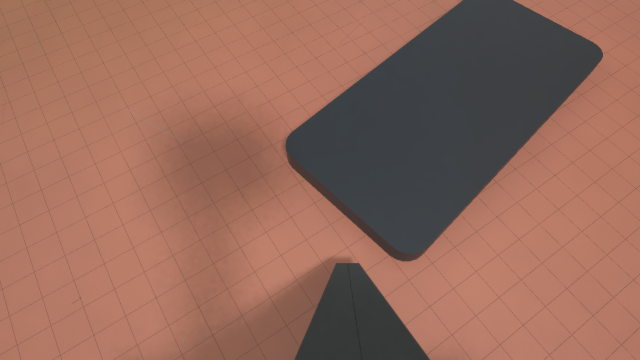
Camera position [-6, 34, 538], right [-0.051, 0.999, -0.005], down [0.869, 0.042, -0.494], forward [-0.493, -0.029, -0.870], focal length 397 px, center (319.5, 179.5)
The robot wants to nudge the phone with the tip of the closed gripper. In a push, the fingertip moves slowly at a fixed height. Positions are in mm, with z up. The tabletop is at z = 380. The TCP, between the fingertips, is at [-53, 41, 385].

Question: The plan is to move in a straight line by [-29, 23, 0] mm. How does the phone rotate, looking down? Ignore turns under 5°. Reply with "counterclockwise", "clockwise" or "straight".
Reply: straight

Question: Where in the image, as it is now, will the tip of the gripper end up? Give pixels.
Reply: [402, 205]
